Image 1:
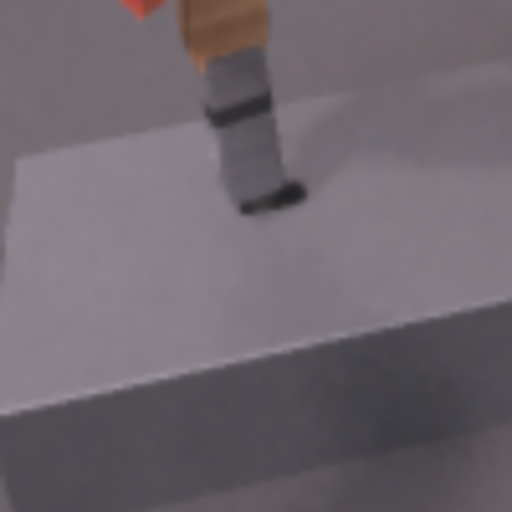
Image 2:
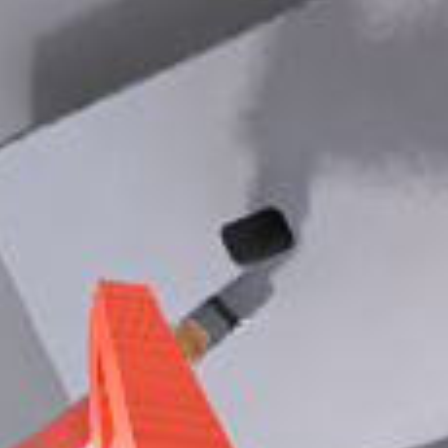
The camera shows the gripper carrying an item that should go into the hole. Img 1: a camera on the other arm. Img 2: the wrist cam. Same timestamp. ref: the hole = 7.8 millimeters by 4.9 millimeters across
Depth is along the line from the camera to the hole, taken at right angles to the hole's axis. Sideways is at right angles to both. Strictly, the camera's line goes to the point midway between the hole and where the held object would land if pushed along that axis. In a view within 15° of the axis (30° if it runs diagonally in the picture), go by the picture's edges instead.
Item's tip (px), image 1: (253, 188)
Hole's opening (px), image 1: (271, 197)
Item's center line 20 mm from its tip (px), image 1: (226, 33)
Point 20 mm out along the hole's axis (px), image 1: (238, 51)
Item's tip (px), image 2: (245, 296)
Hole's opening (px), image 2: (257, 237)
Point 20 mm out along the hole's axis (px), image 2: (171, 301)
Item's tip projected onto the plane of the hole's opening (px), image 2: (264, 280)
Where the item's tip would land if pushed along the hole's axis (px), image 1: (261, 223)
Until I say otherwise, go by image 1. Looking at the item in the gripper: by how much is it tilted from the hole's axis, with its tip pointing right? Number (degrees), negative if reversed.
-3
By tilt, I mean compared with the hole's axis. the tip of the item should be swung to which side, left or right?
right
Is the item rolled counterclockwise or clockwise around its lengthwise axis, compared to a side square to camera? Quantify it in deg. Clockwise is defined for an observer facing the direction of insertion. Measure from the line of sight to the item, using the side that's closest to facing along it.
Hard to tell from this view: probably between 7° clockwise and 28° counterclockwise. A closer look or another angle would help.
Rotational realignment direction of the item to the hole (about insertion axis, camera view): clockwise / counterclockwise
clockwise
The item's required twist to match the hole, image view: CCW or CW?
CW
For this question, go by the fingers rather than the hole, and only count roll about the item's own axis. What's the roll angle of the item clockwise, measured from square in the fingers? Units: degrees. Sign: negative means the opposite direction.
26
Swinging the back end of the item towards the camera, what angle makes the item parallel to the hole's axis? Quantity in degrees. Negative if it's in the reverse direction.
0
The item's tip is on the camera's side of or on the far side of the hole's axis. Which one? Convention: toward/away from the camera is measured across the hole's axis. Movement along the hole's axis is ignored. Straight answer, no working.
Camera's side
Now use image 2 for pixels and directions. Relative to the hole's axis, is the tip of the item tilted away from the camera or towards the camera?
Away
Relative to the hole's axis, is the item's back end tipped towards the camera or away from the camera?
Towards
